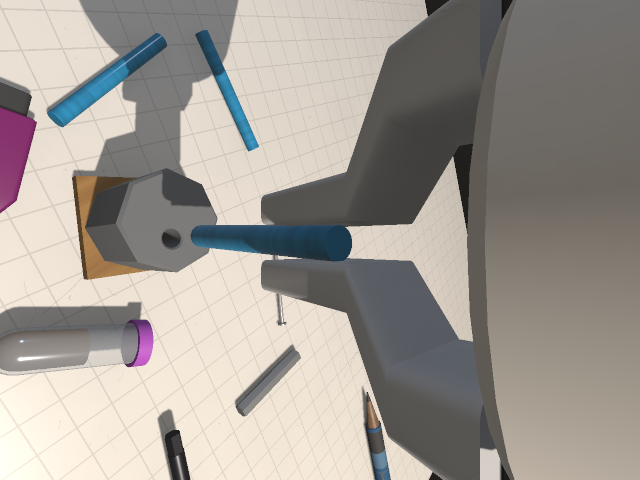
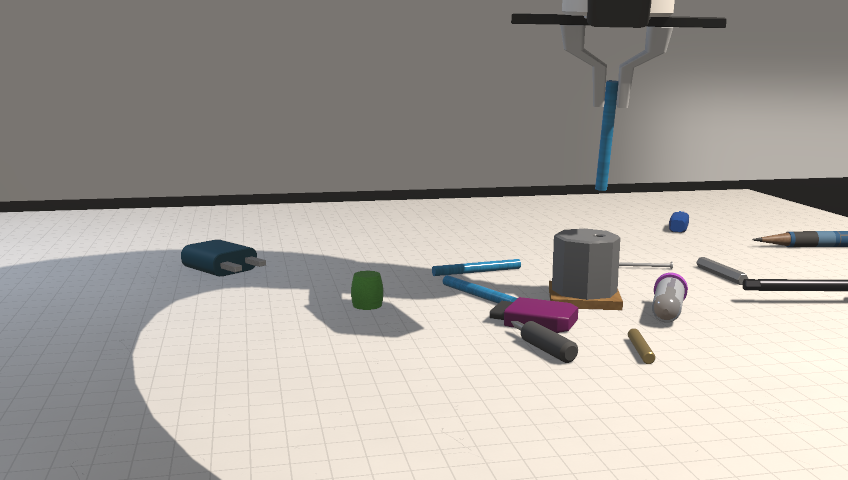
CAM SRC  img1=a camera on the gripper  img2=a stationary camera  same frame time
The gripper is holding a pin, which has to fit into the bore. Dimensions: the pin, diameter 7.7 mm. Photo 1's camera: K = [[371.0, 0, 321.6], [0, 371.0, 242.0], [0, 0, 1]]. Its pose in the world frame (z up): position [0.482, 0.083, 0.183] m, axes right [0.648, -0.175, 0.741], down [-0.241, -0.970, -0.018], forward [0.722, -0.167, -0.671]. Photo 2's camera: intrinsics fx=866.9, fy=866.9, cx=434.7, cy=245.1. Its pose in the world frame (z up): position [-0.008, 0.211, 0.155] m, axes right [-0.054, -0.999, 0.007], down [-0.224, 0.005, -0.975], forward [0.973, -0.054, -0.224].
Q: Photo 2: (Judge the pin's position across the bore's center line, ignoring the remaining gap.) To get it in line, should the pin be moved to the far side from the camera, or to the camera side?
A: To the far side from the camera, 5.2 mm.
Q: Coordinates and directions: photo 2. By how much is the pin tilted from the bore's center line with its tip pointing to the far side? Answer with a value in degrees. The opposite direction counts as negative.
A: 7
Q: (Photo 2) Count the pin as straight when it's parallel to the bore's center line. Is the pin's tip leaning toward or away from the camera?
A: It's leaning away from the camera.
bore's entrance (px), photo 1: (172, 238)
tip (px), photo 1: (201, 236)
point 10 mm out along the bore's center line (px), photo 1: (184, 237)
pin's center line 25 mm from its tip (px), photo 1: (235, 237)
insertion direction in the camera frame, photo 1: [-0.74, 0.02, 0.67]
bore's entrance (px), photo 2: (598, 235)
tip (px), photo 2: (601, 188)
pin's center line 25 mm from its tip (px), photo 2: (605, 151)
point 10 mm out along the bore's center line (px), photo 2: (599, 220)
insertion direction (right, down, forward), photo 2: [-0.01, 0.97, 0.22]
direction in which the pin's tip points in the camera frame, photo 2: [-0.04, 0.94, 0.35]
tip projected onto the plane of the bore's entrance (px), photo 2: (598, 236)
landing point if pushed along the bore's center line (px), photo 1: (160, 238)
